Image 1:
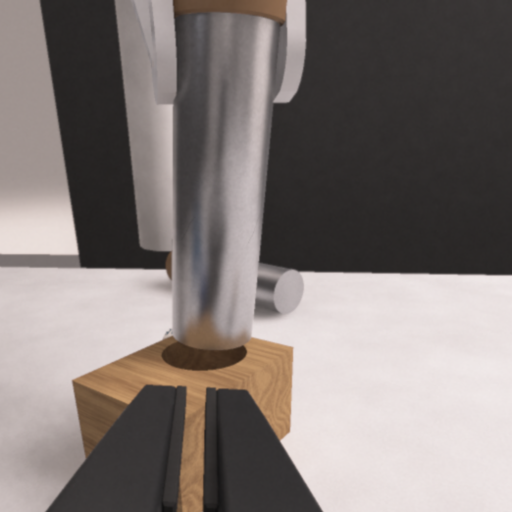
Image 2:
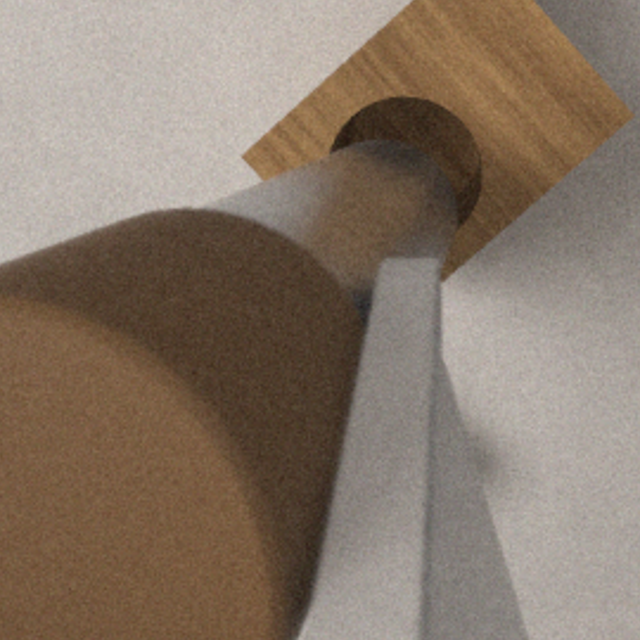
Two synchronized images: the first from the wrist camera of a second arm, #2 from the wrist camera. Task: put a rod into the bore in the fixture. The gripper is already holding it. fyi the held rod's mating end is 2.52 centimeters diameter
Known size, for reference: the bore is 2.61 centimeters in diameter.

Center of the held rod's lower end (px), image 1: (212, 332)
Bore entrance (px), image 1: (204, 352)
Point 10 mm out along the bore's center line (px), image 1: (202, 321)
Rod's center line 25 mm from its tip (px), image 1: (215, 253)
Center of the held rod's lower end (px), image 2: (381, 215)
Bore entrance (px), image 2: (404, 173)
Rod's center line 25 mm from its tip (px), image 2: (349, 245)
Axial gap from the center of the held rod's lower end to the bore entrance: 3.9 mm
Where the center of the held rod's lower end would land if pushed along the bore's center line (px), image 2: (383, 210)
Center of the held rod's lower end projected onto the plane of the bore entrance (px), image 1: (212, 343)

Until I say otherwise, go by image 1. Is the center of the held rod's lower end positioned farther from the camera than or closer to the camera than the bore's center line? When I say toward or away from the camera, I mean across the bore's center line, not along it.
Farther

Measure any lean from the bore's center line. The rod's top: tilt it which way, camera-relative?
Away from the camera.

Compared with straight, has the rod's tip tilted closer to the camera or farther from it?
Farther from the camera.

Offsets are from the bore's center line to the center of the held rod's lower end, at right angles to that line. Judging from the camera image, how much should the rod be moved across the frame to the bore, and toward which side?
2.7 mm toward the left

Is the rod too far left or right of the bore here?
right
